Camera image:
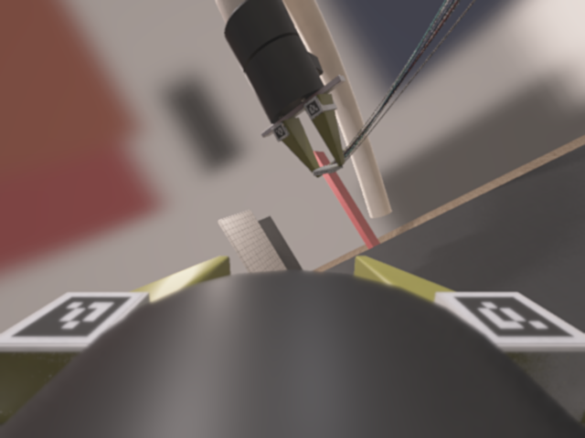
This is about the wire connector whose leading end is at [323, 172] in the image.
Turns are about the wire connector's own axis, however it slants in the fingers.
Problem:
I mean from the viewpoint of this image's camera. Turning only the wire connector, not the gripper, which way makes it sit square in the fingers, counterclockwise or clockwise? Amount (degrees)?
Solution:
counterclockwise, 16 degrees

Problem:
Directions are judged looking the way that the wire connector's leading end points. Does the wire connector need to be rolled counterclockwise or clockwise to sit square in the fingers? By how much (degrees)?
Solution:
clockwise, 16 degrees

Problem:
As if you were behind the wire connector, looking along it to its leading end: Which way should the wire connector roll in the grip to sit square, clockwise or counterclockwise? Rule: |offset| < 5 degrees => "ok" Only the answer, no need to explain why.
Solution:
clockwise
